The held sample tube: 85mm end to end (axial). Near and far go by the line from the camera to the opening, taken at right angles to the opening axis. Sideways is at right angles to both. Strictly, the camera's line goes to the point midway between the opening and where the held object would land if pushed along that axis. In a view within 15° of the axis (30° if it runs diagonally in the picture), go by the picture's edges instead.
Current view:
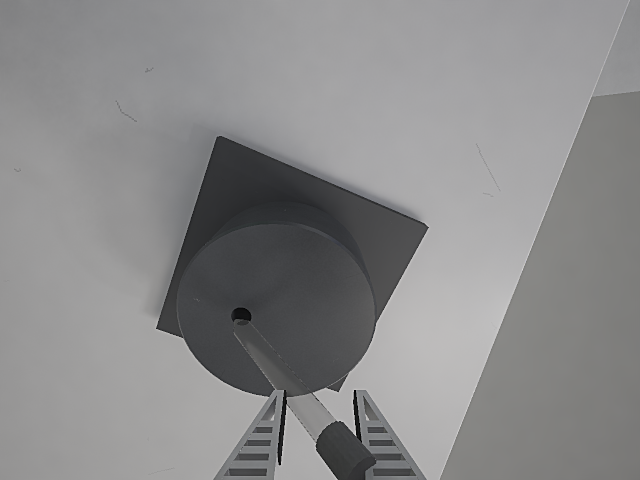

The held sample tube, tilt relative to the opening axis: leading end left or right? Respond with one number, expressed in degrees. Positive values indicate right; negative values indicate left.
-30.8

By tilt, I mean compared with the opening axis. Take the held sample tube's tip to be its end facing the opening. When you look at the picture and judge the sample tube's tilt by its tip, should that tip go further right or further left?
The tip should go further right.

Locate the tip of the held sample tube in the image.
[236, 321]

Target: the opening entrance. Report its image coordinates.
[241, 316]

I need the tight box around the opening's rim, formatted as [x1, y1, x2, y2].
[231, 307, 251, 325]

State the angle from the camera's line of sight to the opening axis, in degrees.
33.2

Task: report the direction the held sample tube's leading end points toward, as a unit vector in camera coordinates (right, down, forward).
[-0.56, -0.26, 0.79]

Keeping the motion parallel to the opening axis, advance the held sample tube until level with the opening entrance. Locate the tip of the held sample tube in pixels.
[238, 316]
